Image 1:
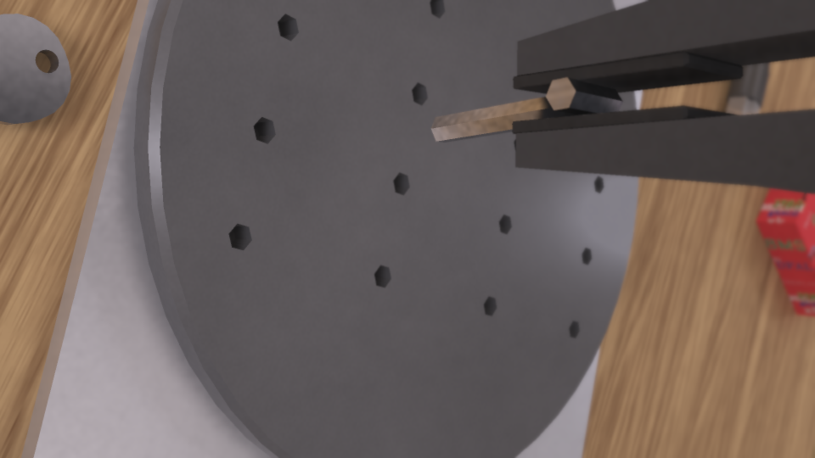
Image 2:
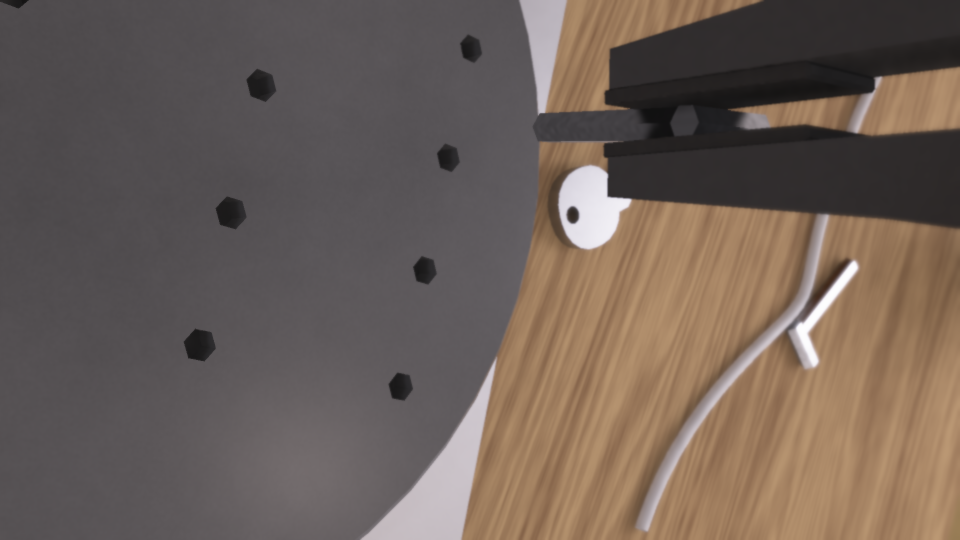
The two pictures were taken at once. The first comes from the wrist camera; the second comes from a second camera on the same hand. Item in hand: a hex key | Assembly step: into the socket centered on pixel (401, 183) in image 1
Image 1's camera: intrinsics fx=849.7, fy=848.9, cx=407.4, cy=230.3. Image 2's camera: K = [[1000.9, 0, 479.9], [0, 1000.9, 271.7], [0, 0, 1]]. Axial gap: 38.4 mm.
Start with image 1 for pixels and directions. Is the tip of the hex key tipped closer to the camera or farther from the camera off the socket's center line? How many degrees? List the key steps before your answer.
Tip at x=438, y=130
30 mm back along its center line: x=590, y=103
If it were straight, that would be at x=584, y=121
The difference has a component of 7.5 px farther from the camera
At about 3.79 px/mm, that's 7.5 / 3.79 = 2.0 mm
Its back end leans asin(2.0 / 30) = 4° that way, so its tip points closer to the camera
Answer: 4° closer

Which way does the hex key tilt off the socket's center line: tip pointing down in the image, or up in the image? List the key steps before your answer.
Tip at x=438, y=130
30 mm back along its center line: x=590, y=103
If it were straight, that would be at x=584, y=121
The difference has a component of 17.6 px up in the image
At about 6.71 px/mm, that's 17.6 / 6.71 = 2.6 mm
Its back end leans asin(2.6 / 30) = 5° that way, so its tip points down in the image
Answer: Down

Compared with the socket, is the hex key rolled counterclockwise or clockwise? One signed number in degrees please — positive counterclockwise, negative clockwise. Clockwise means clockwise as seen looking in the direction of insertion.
14

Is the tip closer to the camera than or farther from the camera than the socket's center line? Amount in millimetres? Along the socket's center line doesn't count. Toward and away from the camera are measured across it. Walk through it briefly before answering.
Image 1: tip at x=438, y=130, socket at x=401, y=183
Image 2: tip at x=544, y=127, socket at x=261, y=85
Let g be the gap along the axis, d the offset away from image 1's camera, and s the offset downward in image 1
s ≈ -10.5 mm
In image 1 it looks 6.5 mm out along the axis: 0.69 g + 0.72 d + 0.03 s = 6.5
In image 2 it looks 38.0 mm out along the axis: 0.45 g - 0.85 d + 0.27 s = 38.0
Solving: g = 38.7 mm, d = -27.6 mm
Answer: 27.6 mm closer
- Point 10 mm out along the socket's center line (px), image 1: x=432, y=183
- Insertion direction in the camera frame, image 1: [-0.70, -0.04, 0.71]
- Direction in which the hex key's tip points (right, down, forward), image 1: [-0.74, 0.05, 0.67]
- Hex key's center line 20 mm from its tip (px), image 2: x=634, y=125
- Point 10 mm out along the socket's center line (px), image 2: x=289, y=76
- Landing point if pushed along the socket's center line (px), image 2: x=404, y=149
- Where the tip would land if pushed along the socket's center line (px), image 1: x=304, y=138
